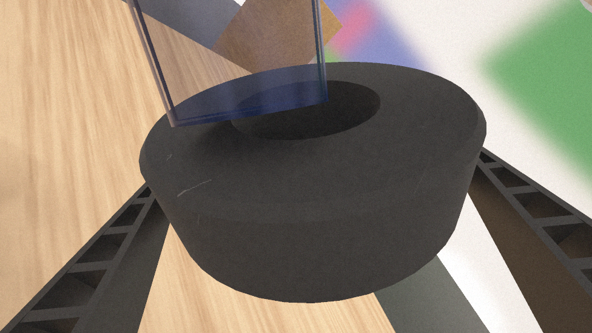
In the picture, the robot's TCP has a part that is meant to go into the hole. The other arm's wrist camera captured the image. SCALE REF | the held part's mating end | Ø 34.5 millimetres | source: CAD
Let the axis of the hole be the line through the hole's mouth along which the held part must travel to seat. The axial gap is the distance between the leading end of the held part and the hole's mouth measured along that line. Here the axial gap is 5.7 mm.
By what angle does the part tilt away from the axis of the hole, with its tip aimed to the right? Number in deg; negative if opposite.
0.4

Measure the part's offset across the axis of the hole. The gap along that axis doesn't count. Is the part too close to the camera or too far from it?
Too close

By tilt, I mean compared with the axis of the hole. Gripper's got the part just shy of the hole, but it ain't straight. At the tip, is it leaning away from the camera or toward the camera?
Toward

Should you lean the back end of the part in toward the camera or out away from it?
toward

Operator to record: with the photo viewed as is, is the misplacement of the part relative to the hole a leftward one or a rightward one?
Leftward

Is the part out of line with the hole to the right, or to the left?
left
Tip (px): x=253, y=112
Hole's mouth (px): x=304, y=103
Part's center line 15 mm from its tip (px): x=238, y=40
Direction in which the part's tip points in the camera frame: [0.15, 0.94, 0.29]
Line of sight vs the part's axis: 88.1°
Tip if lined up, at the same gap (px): x=302, y=83
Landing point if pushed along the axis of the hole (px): x=258, y=134
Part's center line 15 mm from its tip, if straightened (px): x=235, y=39
